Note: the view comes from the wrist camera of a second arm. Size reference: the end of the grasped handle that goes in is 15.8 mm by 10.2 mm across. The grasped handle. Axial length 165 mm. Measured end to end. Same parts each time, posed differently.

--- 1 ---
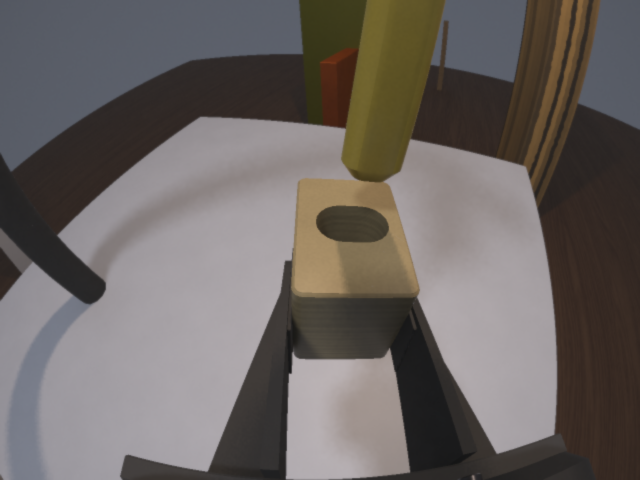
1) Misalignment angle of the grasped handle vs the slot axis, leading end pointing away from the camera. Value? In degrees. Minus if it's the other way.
-0.9
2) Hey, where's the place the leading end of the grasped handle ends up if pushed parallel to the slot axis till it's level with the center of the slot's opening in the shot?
(360, 217)
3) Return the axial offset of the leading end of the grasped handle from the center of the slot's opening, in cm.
1.47

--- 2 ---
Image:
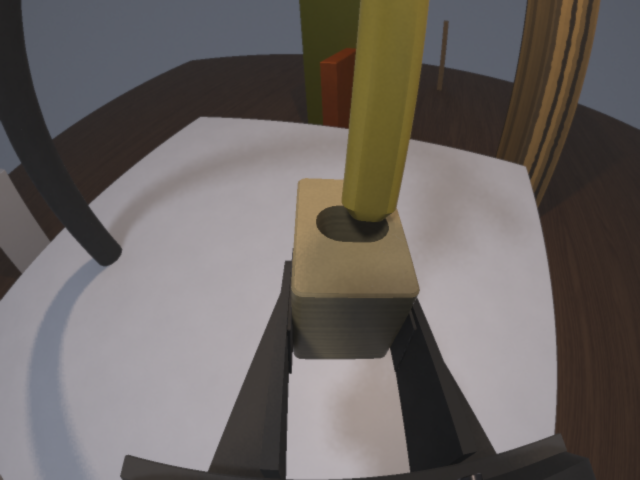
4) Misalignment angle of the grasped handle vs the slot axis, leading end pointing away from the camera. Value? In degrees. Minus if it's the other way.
-9.5
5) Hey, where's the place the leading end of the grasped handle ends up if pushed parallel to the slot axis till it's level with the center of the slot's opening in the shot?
(366, 217)
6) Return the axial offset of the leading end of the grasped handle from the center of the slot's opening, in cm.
0.07

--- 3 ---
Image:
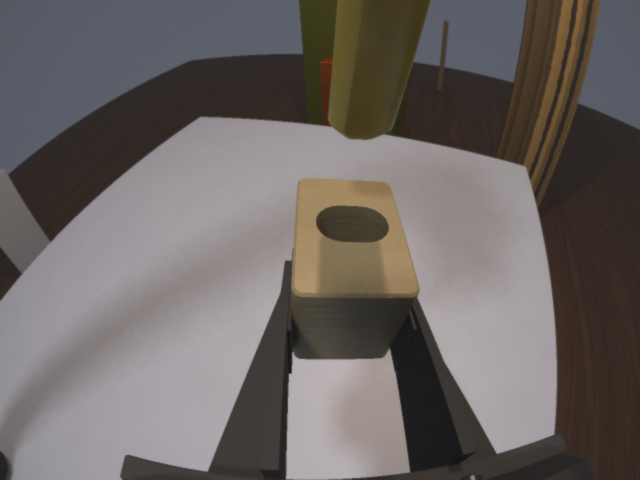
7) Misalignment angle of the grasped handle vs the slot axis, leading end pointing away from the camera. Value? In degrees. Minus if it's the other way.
+21.6
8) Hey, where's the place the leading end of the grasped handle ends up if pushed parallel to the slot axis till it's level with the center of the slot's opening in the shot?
(347, 209)
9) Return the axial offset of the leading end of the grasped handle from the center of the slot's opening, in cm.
2.56

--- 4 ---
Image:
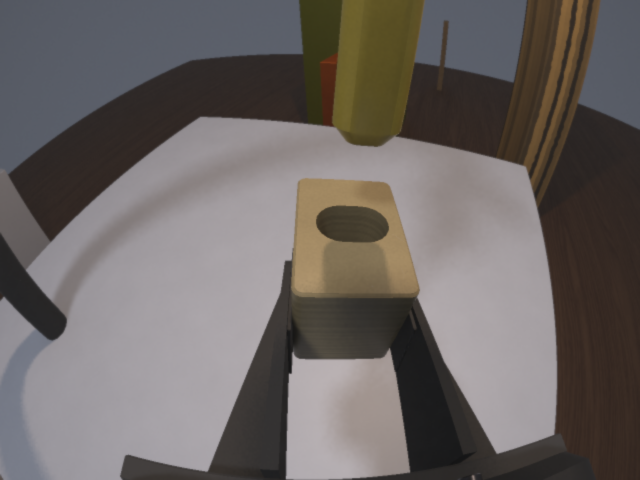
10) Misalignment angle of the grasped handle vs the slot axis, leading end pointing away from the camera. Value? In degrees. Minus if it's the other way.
0.0
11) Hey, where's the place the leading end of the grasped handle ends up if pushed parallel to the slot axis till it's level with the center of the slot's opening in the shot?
(351, 222)
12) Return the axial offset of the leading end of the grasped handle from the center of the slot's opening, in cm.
2.58

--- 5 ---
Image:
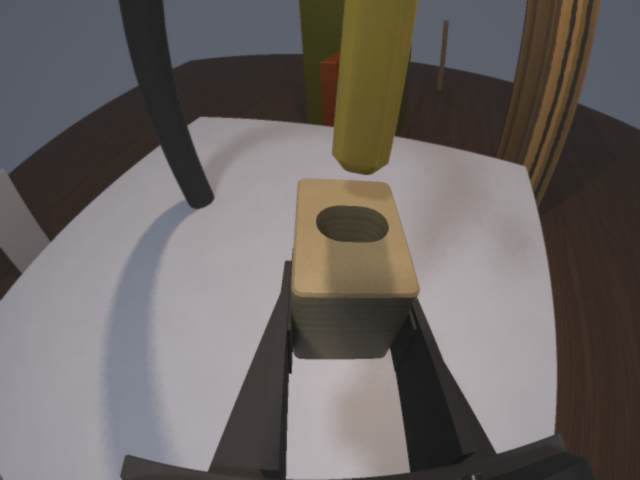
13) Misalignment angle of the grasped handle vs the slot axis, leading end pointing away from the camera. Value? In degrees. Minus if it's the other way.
-0.3
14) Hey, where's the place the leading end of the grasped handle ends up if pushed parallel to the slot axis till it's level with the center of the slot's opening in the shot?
(352, 203)
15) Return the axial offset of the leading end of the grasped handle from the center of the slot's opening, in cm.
1.29

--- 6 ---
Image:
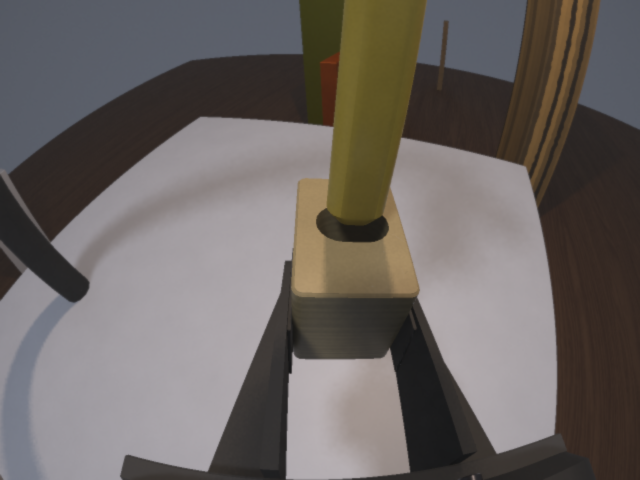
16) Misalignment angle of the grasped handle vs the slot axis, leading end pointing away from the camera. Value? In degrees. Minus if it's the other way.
0.0
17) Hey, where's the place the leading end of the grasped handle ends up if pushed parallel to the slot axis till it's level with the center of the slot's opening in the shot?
(352, 222)
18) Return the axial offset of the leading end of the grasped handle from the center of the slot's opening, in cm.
0.19

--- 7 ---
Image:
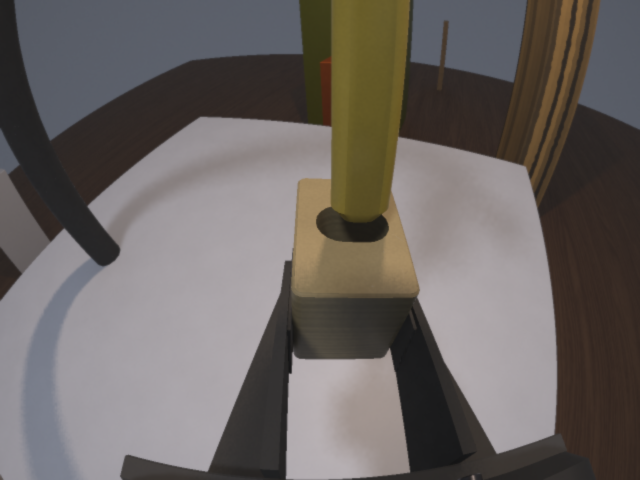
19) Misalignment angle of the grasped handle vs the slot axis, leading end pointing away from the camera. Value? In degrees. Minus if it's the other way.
-3.1
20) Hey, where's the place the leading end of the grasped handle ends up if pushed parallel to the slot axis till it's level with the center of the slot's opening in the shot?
(357, 223)
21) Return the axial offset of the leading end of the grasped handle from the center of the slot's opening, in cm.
0.29

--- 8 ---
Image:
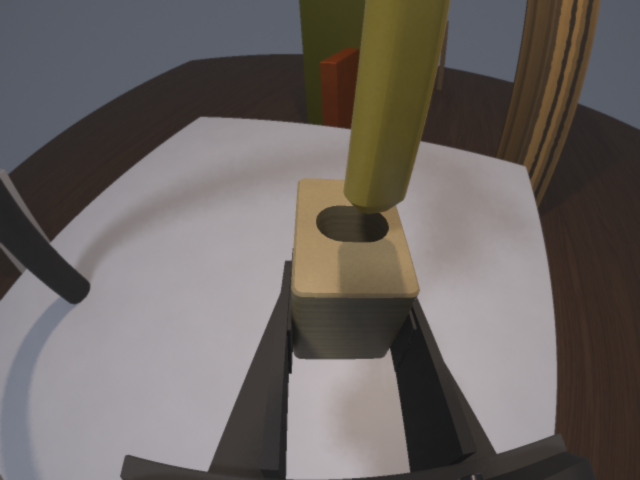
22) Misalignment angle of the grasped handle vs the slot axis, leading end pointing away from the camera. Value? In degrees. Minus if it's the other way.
0.0
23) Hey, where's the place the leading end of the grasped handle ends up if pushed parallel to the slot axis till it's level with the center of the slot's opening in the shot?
(365, 235)
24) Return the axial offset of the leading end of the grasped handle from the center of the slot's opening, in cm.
1.06
